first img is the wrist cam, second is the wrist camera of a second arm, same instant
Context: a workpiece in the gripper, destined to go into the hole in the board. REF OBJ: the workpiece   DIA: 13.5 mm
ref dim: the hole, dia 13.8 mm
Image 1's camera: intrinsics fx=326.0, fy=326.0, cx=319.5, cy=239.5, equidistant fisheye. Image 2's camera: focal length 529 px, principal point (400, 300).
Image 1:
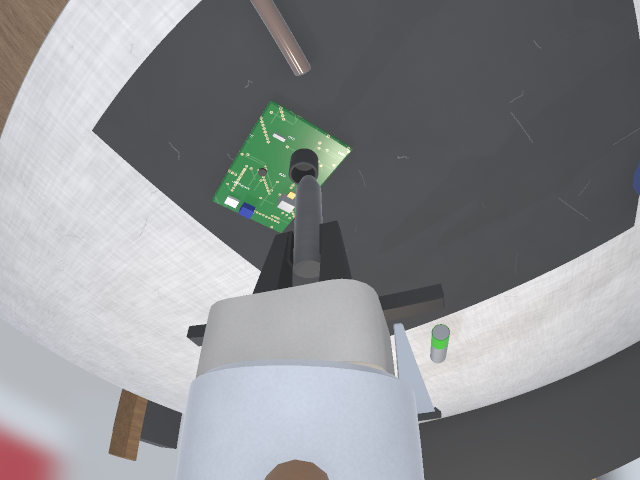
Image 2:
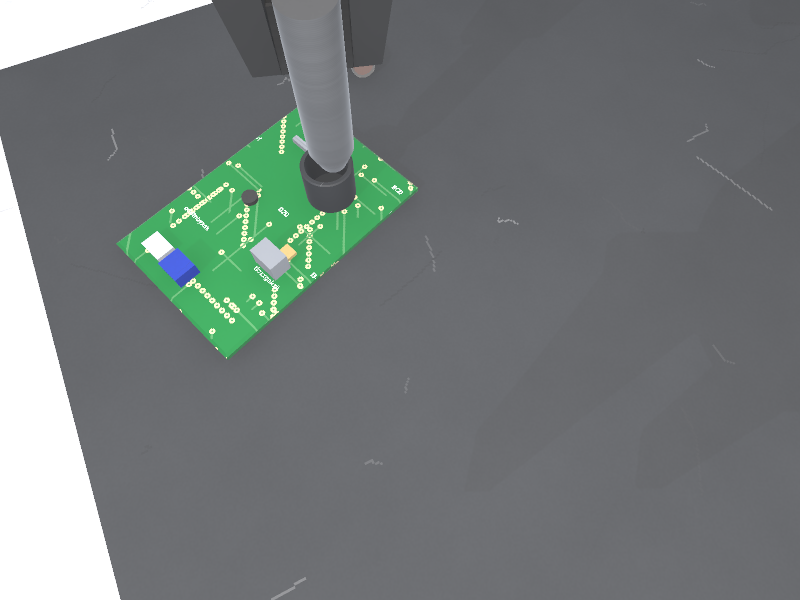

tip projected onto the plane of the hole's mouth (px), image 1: (308, 176)
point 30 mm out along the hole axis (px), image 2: (312, 91)
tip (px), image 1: (308, 180)
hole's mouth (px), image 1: (303, 174)
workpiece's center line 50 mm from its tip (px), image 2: (311, 30)
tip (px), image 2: (333, 161)
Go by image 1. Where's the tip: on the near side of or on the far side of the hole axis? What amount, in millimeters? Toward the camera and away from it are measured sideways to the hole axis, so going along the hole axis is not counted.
far side, 1.2 mm
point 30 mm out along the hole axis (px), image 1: (301, 209)
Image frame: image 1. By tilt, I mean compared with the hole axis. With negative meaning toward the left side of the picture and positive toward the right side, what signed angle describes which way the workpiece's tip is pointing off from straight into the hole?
-2°
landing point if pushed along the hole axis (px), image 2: (334, 168)
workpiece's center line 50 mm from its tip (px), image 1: (308, 252)
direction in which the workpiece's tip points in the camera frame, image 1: [-0.02, -0.77, 0.64]
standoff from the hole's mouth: 3.8 mm
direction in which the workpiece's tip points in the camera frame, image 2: [-0.03, 0.31, 0.95]
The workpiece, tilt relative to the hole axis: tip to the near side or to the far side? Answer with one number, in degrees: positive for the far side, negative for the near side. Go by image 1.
-4
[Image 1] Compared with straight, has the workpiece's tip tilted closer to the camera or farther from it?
Closer to the camera.
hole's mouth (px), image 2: (326, 163)
